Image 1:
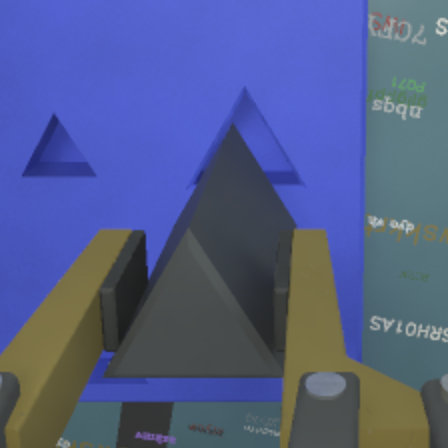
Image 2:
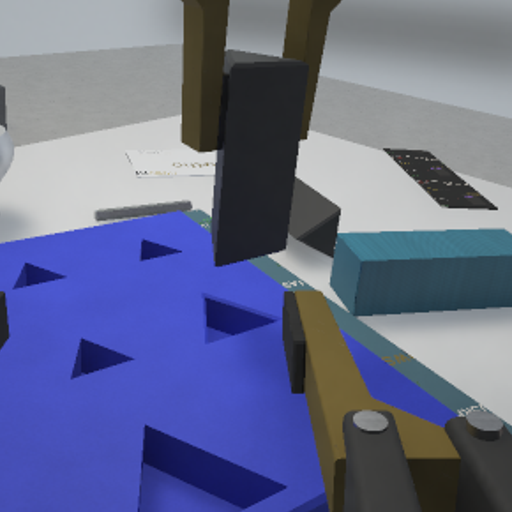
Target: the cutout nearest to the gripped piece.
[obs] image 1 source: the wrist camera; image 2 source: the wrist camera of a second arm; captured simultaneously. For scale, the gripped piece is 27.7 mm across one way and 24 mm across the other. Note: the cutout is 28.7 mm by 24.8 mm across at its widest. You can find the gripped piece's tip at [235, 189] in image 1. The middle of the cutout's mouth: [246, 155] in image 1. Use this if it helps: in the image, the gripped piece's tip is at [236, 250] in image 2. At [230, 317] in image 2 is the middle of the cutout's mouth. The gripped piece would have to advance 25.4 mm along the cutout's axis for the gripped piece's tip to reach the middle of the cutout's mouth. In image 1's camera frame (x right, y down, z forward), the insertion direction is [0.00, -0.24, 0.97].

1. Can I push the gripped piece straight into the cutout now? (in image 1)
Yes. It's lined up and straight, so slide it straight in.
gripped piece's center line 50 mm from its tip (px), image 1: [203, 293]
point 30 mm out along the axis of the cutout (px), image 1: [234, 196]
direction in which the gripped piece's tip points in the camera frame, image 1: [0.00, -0.24, 0.97]
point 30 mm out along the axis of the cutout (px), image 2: [238, 237]
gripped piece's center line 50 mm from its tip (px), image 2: [251, 99]
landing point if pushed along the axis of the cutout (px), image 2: [230, 317]
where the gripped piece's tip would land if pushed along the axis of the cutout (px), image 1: [245, 156]
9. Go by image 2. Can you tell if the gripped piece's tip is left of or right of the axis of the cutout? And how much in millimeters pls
left, 0.2 mm
